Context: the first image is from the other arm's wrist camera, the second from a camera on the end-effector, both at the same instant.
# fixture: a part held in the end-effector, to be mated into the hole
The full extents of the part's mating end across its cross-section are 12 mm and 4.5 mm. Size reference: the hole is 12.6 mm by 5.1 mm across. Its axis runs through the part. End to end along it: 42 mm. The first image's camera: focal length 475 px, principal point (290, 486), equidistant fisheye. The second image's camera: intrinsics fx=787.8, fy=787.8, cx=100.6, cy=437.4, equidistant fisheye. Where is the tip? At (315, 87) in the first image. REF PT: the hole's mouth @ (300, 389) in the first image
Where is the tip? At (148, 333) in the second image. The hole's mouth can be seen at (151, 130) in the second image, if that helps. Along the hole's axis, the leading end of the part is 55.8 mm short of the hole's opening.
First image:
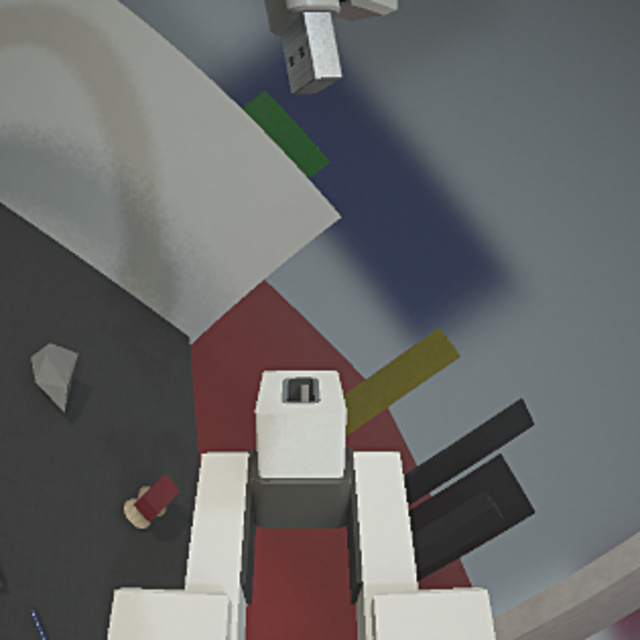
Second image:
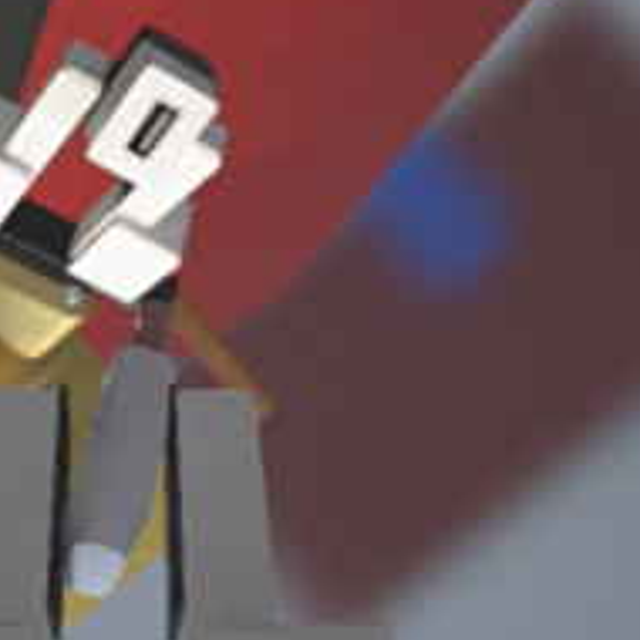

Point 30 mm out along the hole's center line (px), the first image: (299, 234)
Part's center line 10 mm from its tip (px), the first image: (306, 33)
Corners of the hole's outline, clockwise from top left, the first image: (288, 379), (313, 379), (314, 401), (286, 401)
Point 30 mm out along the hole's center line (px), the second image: (155, 201)
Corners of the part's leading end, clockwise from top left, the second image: (145, 296), (176, 306), (151, 367), (123, 358)
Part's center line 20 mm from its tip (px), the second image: (126, 428)
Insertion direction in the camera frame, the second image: [0.03, -0.72, 0.70]
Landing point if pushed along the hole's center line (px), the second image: (144, 163)
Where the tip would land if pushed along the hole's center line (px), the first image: (316, 403)

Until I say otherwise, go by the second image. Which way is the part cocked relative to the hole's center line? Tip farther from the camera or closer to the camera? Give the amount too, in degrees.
1.2° farther

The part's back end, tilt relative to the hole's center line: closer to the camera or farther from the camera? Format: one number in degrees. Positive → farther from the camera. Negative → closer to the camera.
-1.2

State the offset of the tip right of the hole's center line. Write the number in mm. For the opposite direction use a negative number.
-1.6

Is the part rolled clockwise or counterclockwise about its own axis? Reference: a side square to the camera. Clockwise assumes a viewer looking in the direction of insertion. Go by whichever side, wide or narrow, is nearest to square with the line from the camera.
Clockwise

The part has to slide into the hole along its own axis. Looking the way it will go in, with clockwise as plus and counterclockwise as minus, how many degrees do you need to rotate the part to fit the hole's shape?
+17.0°

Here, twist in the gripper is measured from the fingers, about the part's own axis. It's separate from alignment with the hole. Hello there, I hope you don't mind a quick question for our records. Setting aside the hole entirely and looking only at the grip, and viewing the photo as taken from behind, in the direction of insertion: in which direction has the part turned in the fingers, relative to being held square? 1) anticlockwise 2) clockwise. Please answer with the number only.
2

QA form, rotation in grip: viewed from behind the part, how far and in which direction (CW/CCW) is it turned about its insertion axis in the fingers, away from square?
14.7° CW

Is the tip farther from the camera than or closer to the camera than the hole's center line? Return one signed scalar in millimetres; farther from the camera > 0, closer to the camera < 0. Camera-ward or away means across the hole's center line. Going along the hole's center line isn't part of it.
7.4

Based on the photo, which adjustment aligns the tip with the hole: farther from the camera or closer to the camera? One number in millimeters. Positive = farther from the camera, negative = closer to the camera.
-7.4
